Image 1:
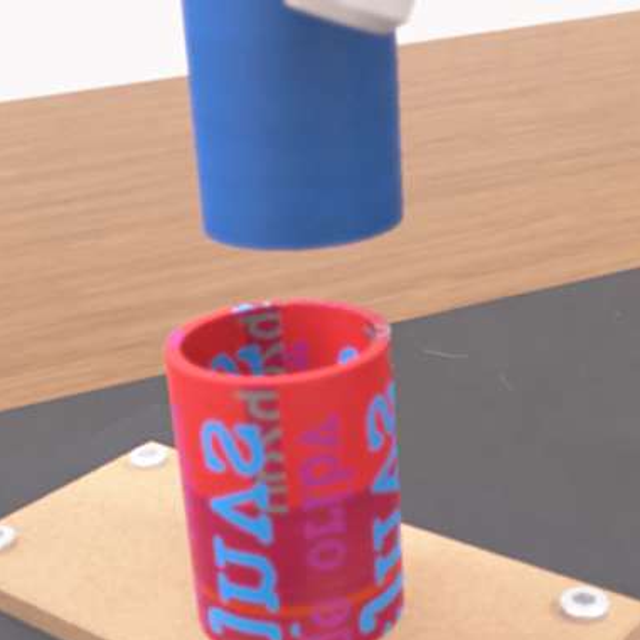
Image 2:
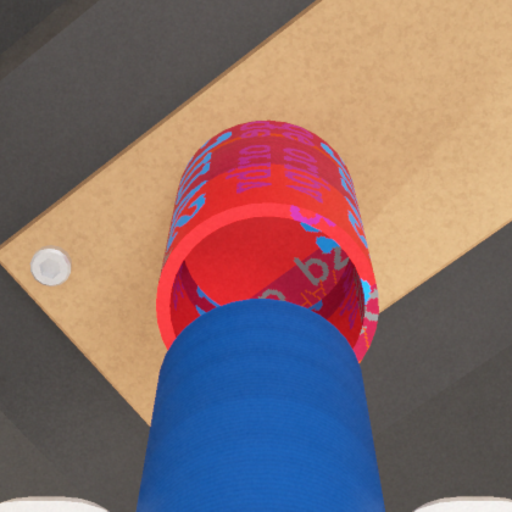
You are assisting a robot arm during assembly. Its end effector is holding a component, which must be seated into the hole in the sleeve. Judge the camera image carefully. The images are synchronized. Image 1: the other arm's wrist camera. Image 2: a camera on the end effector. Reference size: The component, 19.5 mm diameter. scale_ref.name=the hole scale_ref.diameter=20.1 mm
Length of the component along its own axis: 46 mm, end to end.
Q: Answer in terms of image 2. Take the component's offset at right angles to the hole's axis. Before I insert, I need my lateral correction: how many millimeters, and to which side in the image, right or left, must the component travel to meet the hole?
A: 1 mm, right

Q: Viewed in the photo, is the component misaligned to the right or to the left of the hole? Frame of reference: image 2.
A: Left

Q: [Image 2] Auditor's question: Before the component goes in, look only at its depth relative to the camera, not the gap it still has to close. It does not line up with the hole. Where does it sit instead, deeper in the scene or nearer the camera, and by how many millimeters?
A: Deeper in the scene, 3 mm

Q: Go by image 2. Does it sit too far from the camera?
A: Yes.

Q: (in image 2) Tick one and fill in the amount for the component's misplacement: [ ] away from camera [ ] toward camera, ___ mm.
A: Away from camera, 3 mm
